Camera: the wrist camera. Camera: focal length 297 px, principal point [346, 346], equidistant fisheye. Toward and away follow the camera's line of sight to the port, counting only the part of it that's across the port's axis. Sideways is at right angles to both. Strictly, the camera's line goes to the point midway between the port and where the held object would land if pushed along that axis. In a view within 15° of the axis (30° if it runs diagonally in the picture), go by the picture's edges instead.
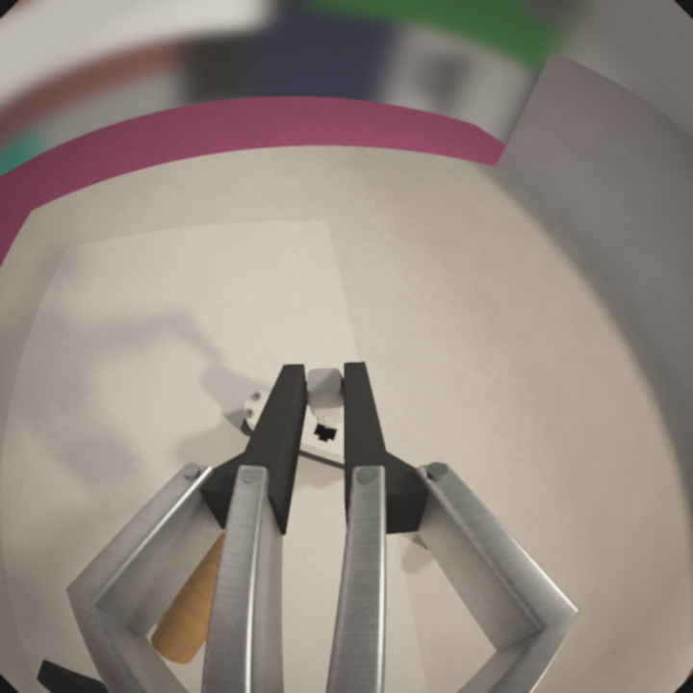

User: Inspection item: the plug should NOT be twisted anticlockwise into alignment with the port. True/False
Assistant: True
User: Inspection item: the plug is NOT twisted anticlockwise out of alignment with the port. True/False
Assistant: False
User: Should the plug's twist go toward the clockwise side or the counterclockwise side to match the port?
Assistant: clockwise
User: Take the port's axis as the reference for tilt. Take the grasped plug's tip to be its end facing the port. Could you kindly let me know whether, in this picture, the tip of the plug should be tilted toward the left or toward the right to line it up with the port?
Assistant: The tip should be tilted toward the left.
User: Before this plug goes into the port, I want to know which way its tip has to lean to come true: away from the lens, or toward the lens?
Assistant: Away from the lens
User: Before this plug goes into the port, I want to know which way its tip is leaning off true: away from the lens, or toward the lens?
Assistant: Toward the lens
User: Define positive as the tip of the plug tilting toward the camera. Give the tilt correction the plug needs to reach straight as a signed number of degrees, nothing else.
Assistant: -1.5
